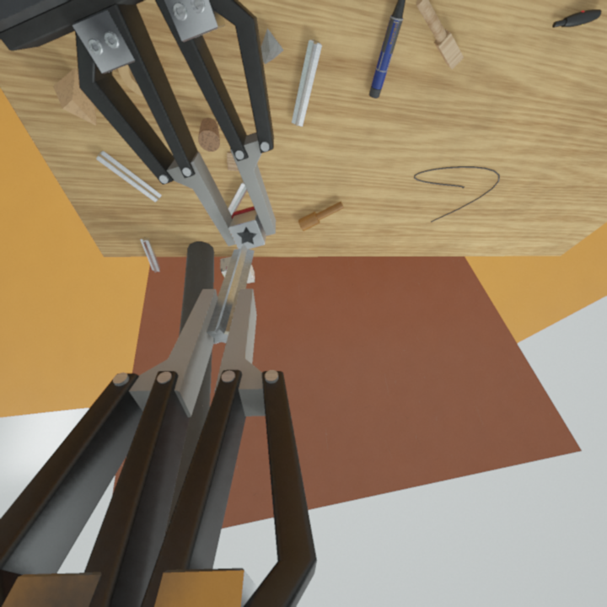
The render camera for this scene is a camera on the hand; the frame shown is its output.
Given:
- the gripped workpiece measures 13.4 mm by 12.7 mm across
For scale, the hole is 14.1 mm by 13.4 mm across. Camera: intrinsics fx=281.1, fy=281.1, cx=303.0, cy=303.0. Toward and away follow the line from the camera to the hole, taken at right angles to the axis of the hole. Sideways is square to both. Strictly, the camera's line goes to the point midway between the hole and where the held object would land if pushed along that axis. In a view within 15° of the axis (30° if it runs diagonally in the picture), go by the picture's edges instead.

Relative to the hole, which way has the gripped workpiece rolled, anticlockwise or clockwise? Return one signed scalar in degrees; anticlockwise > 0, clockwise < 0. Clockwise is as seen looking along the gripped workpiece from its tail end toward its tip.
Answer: -1

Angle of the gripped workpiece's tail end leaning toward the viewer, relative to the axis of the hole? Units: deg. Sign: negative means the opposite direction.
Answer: 0

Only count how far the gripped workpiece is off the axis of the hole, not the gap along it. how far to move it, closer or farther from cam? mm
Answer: closer, 7 mm

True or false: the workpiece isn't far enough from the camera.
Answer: False
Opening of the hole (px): (247, 236)
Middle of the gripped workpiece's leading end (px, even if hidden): (244, 252)
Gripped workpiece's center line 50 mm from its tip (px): (231, 298)
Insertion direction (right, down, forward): [-0.02, -0.64, 0.77]
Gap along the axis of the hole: 10 mm
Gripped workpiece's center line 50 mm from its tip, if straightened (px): (231, 298)
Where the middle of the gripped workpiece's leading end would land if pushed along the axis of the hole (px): (246, 245)
